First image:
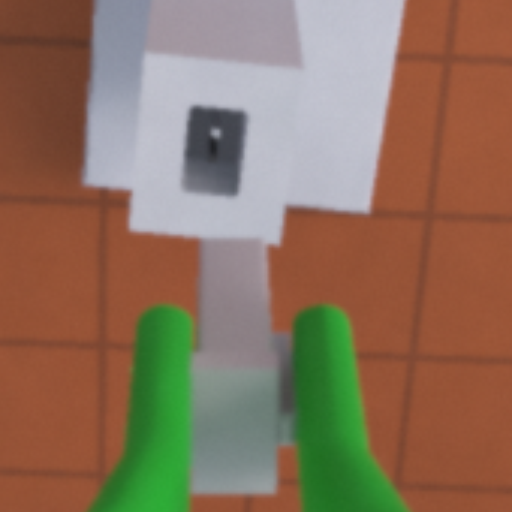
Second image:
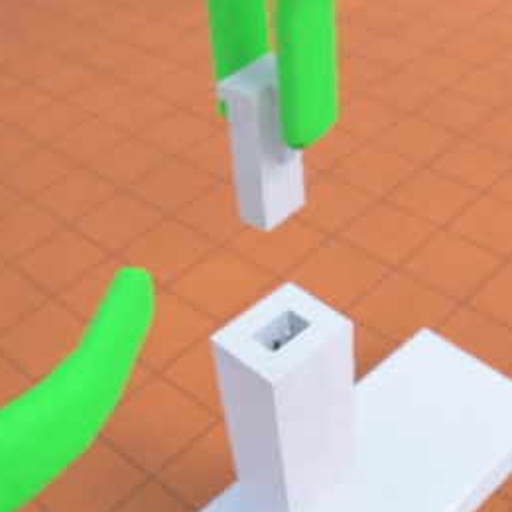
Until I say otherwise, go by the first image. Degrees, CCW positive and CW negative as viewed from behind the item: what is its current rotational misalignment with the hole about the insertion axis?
6°

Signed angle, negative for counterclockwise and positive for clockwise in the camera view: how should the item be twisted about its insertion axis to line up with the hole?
6°

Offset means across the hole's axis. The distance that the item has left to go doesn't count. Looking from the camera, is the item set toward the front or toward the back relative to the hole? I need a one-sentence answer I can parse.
It is set toward the back.

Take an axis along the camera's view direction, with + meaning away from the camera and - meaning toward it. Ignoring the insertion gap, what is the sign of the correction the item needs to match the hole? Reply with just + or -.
-

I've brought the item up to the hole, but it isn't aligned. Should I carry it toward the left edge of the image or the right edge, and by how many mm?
The left edge, 1.5 mm

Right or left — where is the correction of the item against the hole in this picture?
Left
